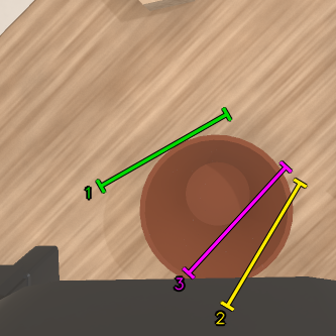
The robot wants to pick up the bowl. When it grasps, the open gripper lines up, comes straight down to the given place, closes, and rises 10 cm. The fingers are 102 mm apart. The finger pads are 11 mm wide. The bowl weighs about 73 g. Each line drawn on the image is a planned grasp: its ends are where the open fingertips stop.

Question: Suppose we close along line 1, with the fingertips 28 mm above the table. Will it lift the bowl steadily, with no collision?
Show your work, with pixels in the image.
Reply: Open fingertips: (100, 186) and (226, 114)
Way in: clear.
The fingers overlap it by 16 mm from their tips.
They only catch its edge, so the first finger pushes it aside.
Answer: No
